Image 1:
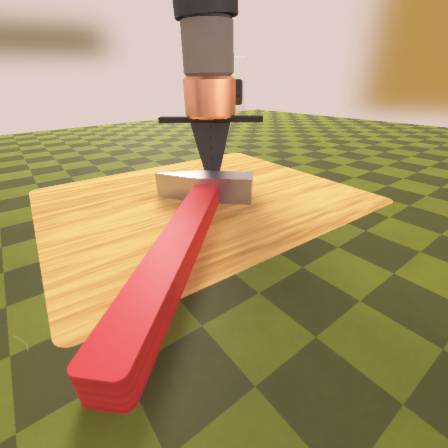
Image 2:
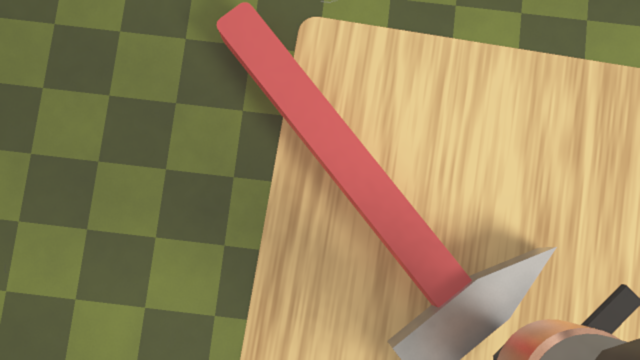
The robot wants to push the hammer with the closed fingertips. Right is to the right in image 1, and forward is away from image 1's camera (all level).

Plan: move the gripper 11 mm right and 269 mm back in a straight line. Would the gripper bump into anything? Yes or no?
Yes
